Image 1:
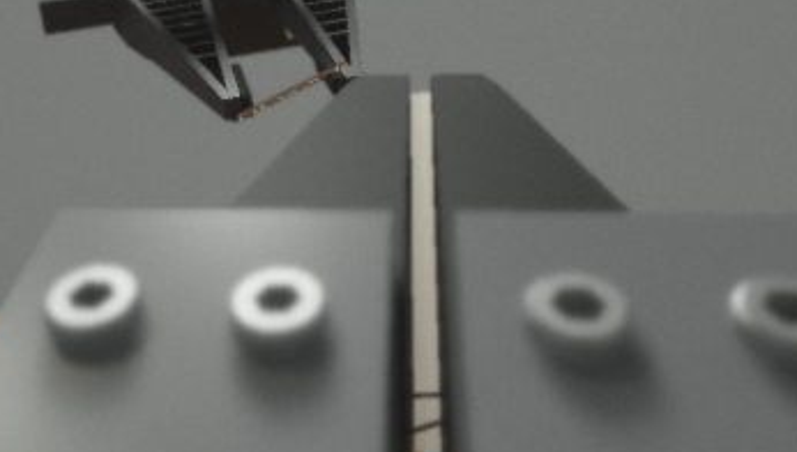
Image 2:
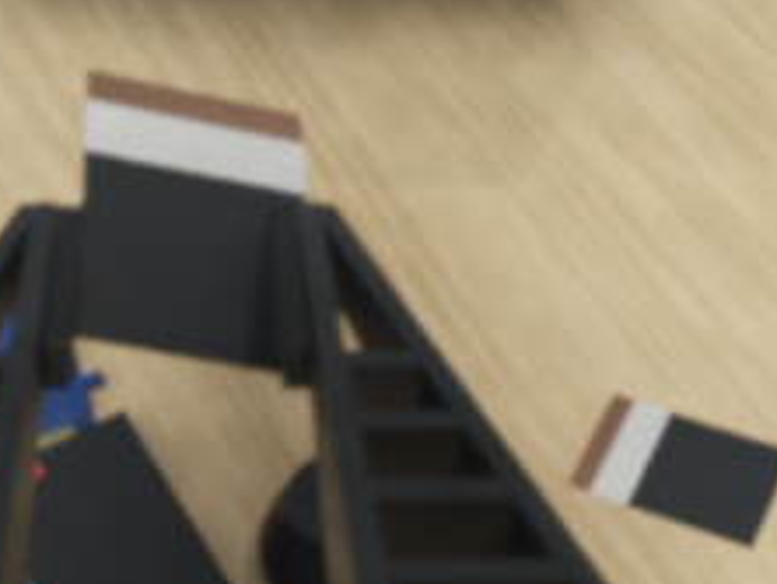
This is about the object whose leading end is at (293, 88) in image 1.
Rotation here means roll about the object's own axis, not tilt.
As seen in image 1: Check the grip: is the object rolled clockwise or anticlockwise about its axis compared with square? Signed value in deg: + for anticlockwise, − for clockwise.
16.7
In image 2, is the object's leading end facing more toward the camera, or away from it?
away
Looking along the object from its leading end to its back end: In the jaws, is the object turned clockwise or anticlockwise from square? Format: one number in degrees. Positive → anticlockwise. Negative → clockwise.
16.7
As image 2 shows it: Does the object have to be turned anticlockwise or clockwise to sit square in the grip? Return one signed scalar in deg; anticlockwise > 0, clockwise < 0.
16.7
